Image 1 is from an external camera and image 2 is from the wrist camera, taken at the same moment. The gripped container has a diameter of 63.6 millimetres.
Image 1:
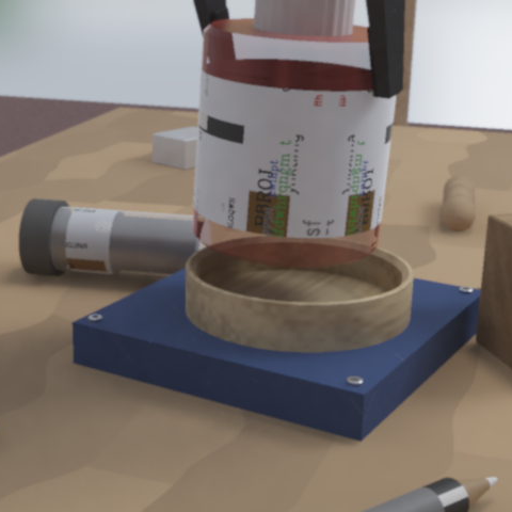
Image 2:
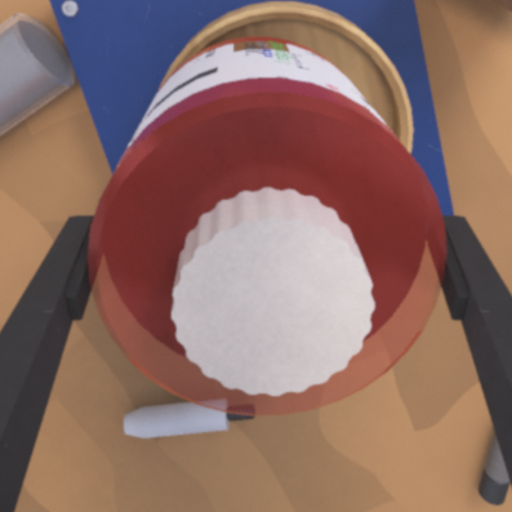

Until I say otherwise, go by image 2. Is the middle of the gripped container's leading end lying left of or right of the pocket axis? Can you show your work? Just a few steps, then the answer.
Leading end at x=257, y=148, pocket at x=281, y=140
Gap along the axis ≈ 7.8 mm
Pushed straight in, it lands at x=257, y=140
Its miss has a component of 24.0 px left
Scale that way ≈ 3.41 px/mm
Offset = 24.0 / 3.41 = 7.0 mm
So: left
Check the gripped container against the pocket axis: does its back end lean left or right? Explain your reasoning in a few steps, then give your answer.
Leading end at x=257, y=148
50 mm back along its center line: x=264, y=222
If it were straight, that would be at x=254, y=227
The difference has a component of 10.9 px right
At about 4.85 px/mm, that's 10.9 / 4.85 = 2.2 mm
Its back end leans asin(2.2 / 50) = 3° that way, so its leading end points left
So: right
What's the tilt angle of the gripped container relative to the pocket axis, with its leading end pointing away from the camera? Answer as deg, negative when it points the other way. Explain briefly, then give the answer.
Leading end at x=257, y=148
50 mm back along its center line: x=264, y=222
If it were straight, that would be at x=254, y=227
The difference has a component of 4.4 px towards the camera
At about 4.4 px/mm, that's 4.4 / 4.4 = 1.0 mm
Its back end leans asin(1.0 / 50) = 1° that way, so its leading end points away from the camera
So: 1
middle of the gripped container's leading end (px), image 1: x=284, y=239
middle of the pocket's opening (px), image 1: x=298, y=265
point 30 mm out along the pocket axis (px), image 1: x=302, y=180
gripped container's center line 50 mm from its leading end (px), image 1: x=296, y=94
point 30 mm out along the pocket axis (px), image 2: x=284, y=177
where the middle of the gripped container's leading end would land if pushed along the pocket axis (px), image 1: x=283, y=261
